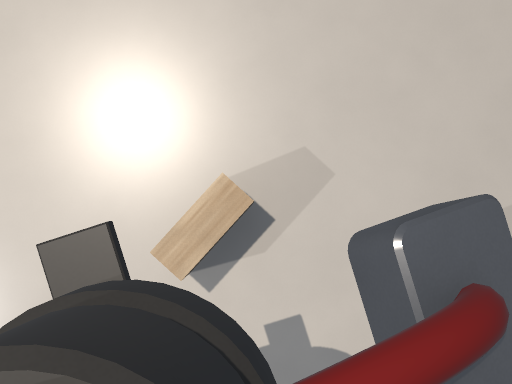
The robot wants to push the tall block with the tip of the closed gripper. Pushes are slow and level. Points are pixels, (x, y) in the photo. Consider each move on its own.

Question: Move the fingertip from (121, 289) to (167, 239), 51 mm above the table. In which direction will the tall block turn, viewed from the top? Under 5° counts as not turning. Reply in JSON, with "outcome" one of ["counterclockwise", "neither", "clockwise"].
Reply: {"outcome": "clockwise"}

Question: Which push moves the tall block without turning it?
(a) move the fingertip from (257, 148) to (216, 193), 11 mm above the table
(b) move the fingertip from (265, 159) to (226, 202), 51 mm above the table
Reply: (b)
